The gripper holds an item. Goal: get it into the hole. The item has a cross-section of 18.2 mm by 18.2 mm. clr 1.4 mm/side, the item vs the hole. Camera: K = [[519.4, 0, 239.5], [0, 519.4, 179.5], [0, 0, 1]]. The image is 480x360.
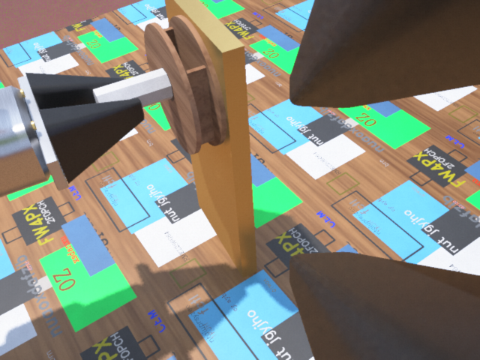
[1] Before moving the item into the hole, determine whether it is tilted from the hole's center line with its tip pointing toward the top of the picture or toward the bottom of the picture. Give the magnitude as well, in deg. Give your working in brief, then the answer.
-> Tip at (166, 83)
30 mm back along its center line: (120, 98)
If it were straight, that would be at (120, 98)
The difference has a component of 0.0 px toward the top of the picture
At about 1.69 px/mm, that's 0.0 / 1.69 = 0.0 mm
Its rear end leans asin(0.0 / 30) = 0° that way
Final answer: 0°
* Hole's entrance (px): (167, 84)
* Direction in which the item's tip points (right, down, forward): [0.89, -0.35, 0.28]

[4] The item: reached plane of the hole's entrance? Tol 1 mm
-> Yes
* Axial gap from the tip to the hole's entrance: 0.2 mm
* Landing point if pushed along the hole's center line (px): (167, 83)
